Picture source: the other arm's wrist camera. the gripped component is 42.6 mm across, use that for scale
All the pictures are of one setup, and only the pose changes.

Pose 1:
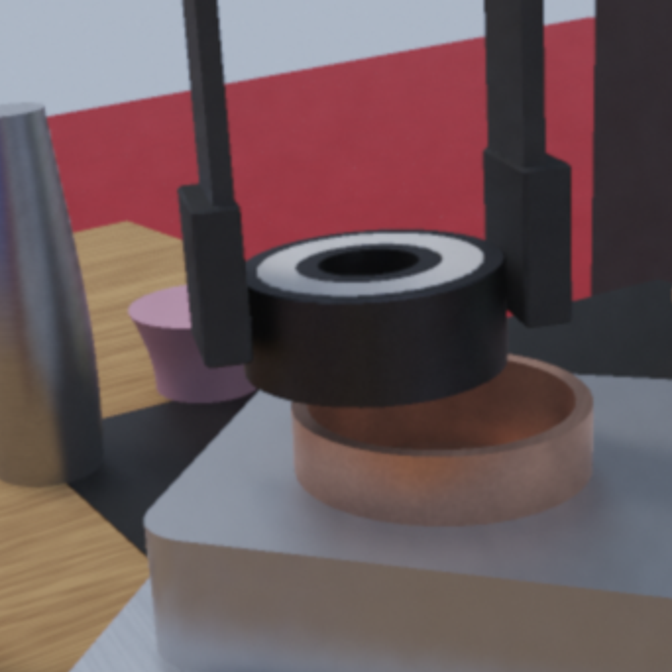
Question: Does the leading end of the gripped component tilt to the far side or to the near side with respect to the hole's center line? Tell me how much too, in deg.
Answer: 0°
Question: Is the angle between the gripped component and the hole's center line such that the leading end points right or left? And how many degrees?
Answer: Right, 1°
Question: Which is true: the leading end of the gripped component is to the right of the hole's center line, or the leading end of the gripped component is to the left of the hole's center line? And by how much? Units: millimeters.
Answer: Left, 10.2 mm
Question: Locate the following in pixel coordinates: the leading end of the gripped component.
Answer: (373, 361)
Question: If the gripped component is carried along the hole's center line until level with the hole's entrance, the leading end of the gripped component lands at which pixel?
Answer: (375, 401)

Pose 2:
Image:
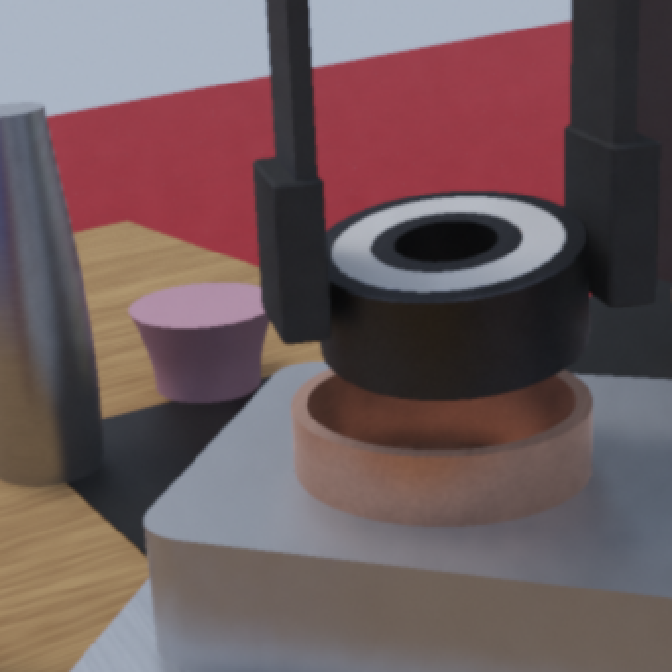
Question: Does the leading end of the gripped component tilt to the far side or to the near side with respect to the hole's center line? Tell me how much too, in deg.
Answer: Far side, 9°
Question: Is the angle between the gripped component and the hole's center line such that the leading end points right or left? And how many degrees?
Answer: Right, 3°
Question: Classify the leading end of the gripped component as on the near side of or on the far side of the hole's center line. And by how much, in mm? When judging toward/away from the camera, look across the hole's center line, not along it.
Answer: Far side, 1.6 mm
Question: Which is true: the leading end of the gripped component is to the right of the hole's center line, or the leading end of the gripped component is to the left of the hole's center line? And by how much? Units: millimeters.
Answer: Right, 2.4 mm
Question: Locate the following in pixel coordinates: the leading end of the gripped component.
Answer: (452, 335)
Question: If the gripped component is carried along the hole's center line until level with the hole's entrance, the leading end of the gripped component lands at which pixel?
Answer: (453, 394)

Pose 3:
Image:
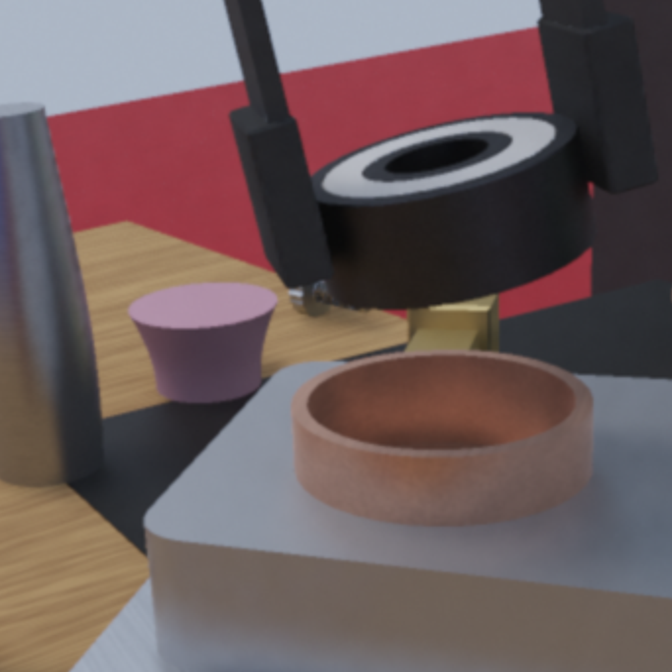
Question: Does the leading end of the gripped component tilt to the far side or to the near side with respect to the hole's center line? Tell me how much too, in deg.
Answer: Far side, 3°
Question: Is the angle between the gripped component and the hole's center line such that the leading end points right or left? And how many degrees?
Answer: Right, 10°
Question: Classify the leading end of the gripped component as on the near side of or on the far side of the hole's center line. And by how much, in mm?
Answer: Far side, 0.9 mm
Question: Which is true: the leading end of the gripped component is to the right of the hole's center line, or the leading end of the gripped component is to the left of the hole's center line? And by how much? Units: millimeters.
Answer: Right, 3.4 mm
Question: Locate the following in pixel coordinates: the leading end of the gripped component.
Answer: (457, 256)
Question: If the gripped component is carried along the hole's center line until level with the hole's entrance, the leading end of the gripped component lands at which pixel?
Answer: (459, 396)

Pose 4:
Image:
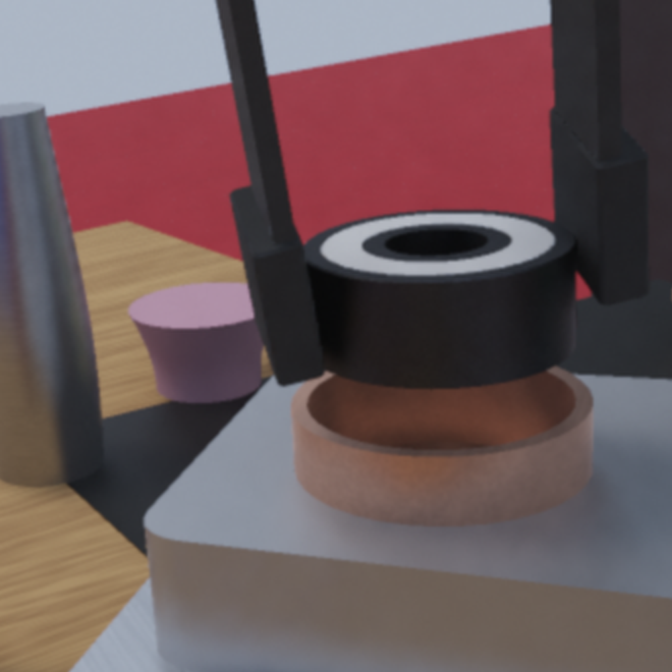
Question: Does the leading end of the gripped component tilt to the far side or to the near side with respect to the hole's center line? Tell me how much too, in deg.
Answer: 0°
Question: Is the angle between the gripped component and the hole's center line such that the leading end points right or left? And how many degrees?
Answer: 0°
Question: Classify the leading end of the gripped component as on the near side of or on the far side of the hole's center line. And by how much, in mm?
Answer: Near side, 0.1 mm
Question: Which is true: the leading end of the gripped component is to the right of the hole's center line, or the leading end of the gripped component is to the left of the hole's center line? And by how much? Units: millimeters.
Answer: Right, 0.1 mm
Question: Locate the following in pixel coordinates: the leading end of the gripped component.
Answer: (437, 342)
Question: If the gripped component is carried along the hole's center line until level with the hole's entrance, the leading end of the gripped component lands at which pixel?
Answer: (439, 398)

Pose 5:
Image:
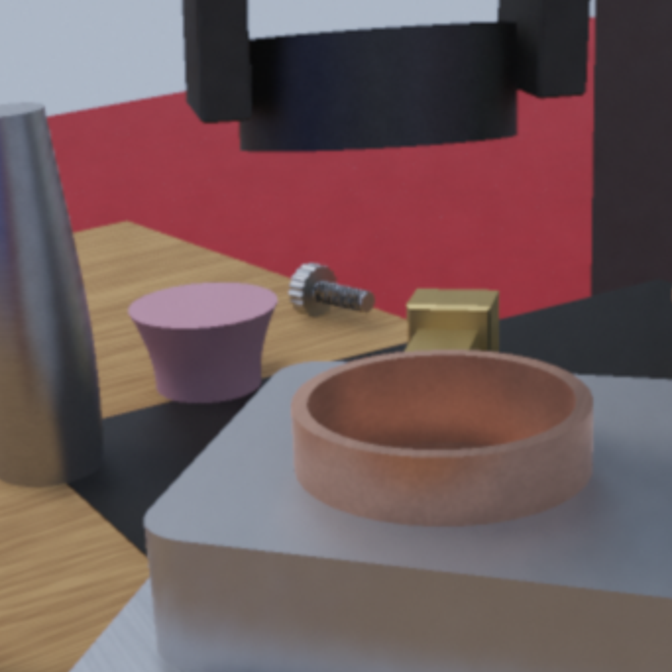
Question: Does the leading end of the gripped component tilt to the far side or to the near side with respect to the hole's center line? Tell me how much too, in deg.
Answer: Near side, 9°
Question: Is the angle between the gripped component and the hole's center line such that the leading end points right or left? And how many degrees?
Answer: Left, 1°
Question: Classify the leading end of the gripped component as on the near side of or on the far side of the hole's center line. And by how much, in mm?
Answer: Far side, 0.7 mm
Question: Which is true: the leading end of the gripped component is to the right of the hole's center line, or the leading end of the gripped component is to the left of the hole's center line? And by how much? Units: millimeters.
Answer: Left, 8.6 mm
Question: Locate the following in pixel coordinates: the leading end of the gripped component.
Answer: (375, 142)
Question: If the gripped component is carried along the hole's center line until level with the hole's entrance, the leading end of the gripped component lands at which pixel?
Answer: (385, 398)

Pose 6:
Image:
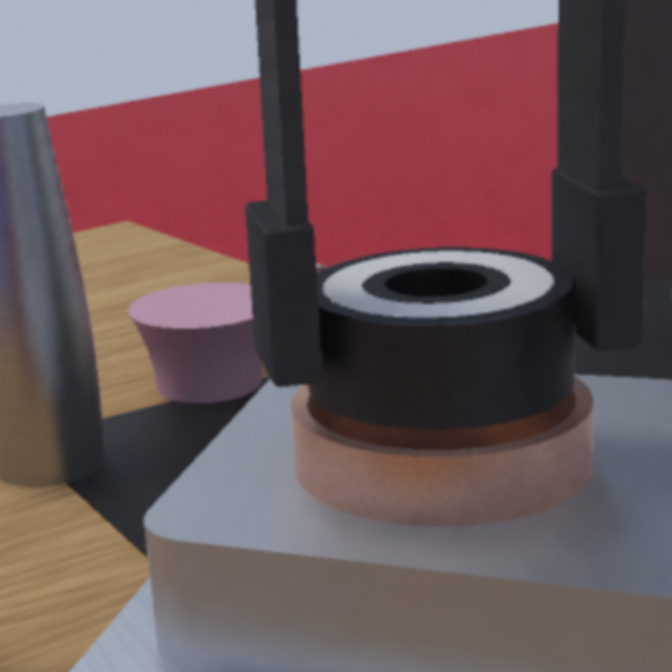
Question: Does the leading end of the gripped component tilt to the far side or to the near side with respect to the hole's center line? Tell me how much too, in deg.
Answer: 0°
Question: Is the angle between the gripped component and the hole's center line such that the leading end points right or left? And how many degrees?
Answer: 0°
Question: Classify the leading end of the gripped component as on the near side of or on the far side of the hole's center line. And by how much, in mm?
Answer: 0.0 mm
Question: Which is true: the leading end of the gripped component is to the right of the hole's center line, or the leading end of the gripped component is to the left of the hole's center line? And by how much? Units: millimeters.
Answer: 0.0 mm
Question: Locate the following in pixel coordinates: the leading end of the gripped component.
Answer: (438, 380)
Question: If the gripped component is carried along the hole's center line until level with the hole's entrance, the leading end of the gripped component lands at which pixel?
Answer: (438, 398)

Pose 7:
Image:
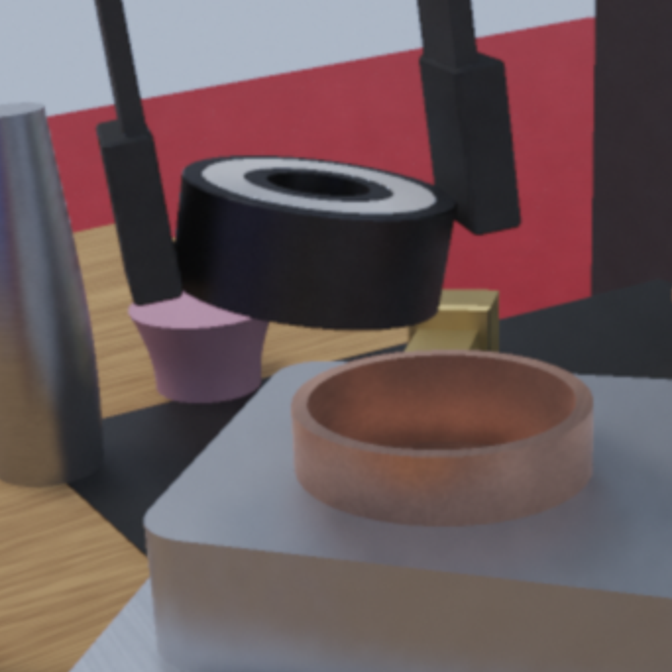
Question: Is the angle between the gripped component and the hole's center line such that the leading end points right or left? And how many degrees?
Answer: Left, 11°
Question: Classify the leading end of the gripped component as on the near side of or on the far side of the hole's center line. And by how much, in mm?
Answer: Near side, 5.6 mm
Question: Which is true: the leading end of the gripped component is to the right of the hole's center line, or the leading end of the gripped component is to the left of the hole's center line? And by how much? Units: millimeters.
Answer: Left, 20.8 mm
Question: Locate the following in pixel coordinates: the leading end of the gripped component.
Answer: (303, 288)
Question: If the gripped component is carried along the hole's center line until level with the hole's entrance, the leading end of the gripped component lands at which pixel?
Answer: (310, 415)
